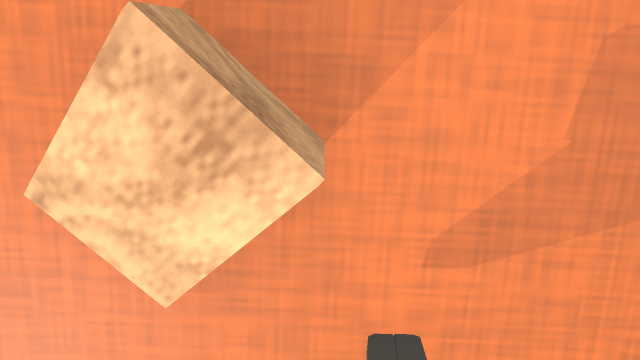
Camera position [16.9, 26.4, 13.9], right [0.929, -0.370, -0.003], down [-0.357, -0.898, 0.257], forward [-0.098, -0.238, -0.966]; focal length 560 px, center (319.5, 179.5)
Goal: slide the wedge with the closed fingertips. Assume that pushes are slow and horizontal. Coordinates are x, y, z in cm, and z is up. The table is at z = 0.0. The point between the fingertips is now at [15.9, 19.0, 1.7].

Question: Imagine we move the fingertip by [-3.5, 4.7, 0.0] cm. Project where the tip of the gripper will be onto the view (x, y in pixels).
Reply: [181, 222]

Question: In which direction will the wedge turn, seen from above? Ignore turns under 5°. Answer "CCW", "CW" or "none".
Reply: CW
